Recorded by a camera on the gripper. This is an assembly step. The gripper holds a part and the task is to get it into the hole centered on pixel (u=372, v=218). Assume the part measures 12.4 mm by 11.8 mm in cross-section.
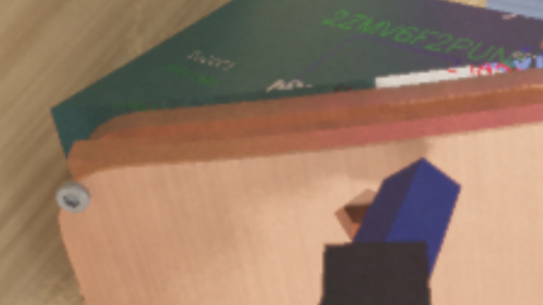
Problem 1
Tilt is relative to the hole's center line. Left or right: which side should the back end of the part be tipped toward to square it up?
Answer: Right

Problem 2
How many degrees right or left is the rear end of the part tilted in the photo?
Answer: 13.4° left.

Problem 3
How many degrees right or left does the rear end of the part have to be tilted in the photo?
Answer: 13.4° right.

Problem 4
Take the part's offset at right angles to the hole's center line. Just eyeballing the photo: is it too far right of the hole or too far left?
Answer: It's too far right.

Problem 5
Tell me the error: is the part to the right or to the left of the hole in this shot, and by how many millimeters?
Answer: To the right, 8 millimeters

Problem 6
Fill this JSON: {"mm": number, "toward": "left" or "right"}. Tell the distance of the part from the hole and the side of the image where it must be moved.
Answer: {"mm": 8, "toward": "left"}

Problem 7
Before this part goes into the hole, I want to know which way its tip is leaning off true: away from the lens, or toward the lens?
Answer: Away from the lens

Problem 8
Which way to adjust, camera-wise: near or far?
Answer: Far.

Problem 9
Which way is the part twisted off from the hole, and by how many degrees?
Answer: Clockwise, 5.7°
